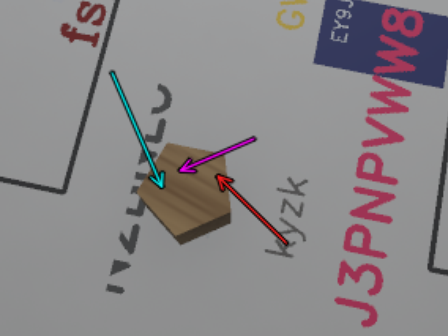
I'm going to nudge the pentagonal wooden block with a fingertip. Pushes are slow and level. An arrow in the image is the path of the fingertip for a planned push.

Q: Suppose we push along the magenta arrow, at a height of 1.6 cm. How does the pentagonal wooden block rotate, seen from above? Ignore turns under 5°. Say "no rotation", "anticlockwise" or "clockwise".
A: anticlockwise
